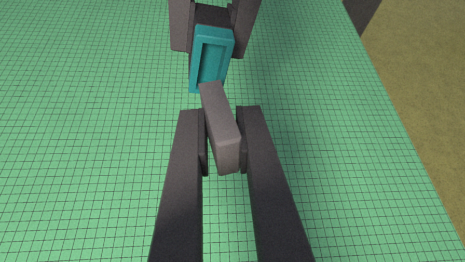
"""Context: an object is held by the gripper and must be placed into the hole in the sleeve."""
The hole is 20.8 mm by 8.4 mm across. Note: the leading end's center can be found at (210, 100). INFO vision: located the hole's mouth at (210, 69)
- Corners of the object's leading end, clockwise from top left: (200, 83), (217, 80), (219, 114), (205, 117)
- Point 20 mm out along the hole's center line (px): (213, 108)
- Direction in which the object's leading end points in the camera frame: [-0.27, -0.78, 0.57]
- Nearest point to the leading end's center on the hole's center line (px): (211, 87)
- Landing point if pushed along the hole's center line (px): (209, 81)
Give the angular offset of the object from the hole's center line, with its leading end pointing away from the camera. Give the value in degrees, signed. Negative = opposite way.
-3
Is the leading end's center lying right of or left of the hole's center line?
Left
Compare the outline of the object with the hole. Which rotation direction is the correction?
Clockwise
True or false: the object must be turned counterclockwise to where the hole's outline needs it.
False
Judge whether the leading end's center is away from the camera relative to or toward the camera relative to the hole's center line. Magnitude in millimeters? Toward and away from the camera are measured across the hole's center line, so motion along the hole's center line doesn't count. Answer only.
Away, 5.9 mm
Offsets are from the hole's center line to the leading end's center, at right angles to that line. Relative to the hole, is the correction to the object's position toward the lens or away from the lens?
Toward the lens
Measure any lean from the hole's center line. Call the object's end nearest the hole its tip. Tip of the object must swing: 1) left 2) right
2
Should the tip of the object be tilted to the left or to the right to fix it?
The tip should be tilted to the right.
